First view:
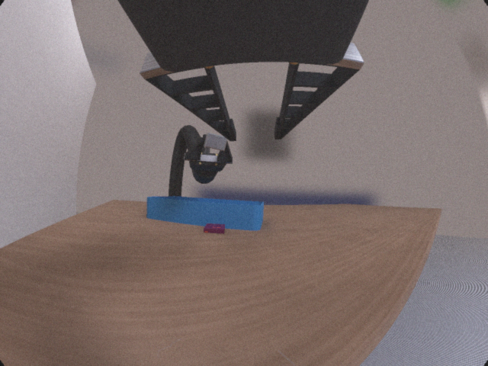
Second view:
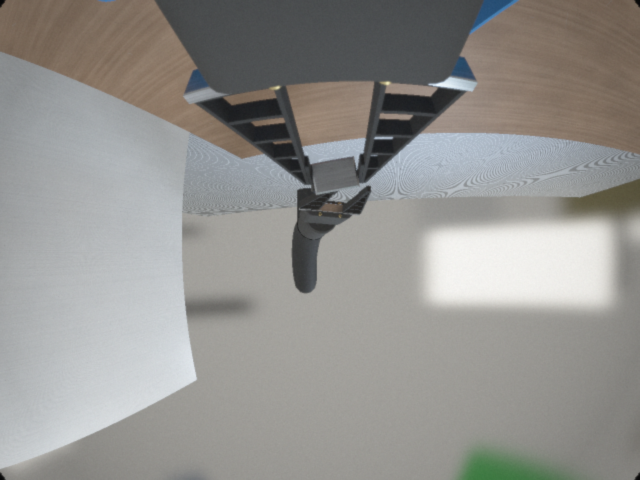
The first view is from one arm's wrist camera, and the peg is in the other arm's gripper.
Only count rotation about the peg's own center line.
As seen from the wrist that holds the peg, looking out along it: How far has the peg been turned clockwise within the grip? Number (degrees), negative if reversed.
-8
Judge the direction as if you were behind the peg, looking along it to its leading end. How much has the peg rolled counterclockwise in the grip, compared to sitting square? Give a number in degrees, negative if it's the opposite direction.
+8
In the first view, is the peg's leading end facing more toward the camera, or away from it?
Toward
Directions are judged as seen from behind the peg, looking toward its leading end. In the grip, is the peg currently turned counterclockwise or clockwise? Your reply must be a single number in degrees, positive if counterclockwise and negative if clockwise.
+8
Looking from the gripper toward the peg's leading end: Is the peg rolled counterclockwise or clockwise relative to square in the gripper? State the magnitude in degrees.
Counterclockwise, 8°
